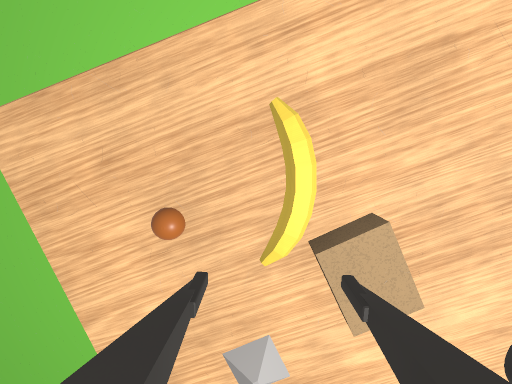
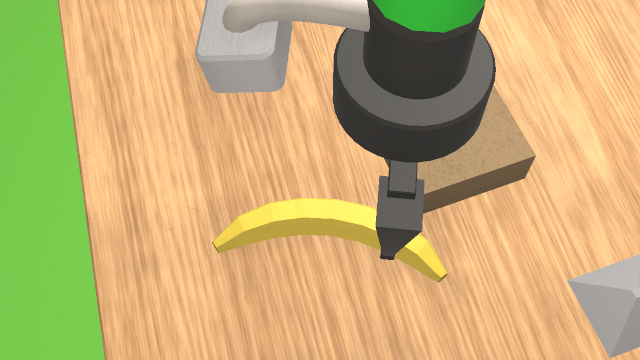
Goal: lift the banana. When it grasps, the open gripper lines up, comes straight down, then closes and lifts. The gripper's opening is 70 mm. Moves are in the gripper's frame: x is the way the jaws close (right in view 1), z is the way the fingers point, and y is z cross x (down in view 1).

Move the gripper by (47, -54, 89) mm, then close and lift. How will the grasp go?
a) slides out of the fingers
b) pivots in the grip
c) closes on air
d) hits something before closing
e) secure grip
c

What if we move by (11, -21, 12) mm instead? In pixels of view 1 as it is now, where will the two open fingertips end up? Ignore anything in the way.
(231, 232) and (356, 235)

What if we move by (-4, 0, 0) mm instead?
(199, 277) and (332, 280)
